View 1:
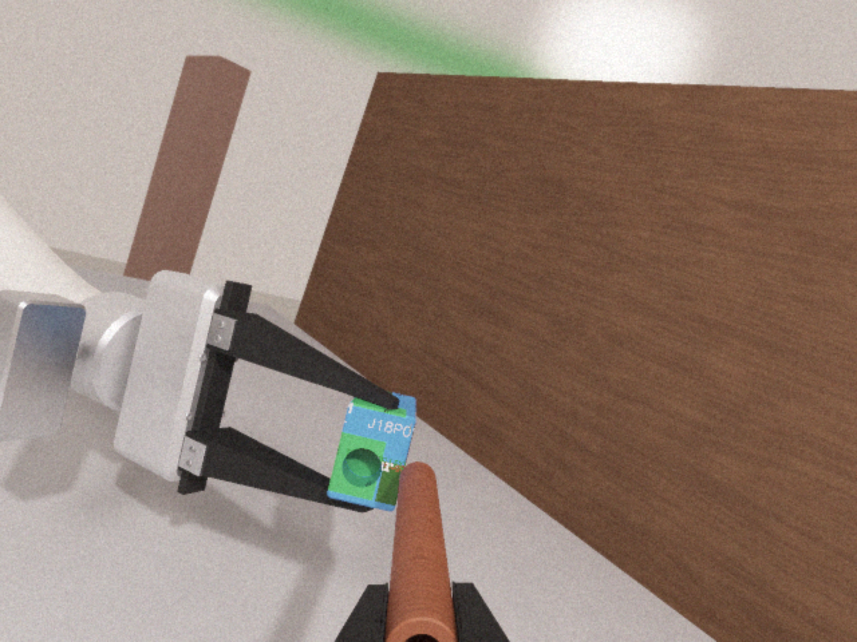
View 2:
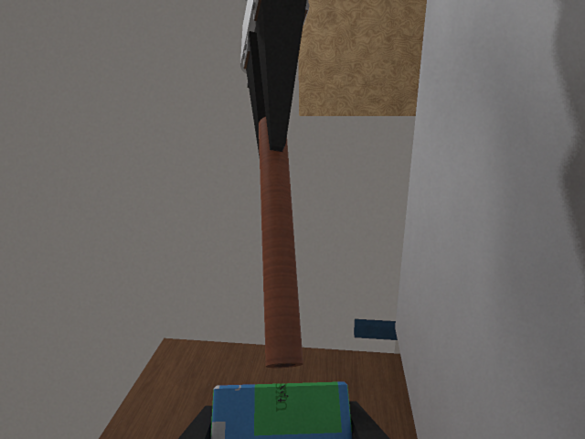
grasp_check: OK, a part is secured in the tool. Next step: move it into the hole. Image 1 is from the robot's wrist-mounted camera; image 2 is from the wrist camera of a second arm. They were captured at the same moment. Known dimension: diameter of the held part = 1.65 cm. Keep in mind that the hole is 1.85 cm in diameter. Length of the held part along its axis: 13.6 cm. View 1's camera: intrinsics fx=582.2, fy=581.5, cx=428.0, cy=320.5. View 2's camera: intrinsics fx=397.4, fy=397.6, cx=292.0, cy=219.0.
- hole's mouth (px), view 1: (361, 467)
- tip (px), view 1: (417, 479)
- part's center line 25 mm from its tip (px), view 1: (418, 497)
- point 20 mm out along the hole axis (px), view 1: (357, 481)
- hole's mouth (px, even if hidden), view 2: (295, 386)
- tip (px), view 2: (284, 365)
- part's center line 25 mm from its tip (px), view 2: (281, 308)
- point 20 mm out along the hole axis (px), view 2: (293, 331)
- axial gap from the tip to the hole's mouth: 11 mm
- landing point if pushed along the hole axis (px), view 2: (285, 392)
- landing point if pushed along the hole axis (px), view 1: (417, 472)

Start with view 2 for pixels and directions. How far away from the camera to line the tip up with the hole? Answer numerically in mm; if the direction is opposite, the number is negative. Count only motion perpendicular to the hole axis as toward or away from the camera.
-26

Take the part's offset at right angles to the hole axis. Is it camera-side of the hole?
No.

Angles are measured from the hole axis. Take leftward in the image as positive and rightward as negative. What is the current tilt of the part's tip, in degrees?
-1.8°

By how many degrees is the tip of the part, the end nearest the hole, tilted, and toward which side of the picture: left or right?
1.8° to the right

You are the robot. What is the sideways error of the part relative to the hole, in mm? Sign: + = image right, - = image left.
-4 mm

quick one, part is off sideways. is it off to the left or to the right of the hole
to the left

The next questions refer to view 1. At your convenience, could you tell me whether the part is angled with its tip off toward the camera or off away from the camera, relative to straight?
Away

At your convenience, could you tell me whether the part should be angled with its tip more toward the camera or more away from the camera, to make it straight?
Toward
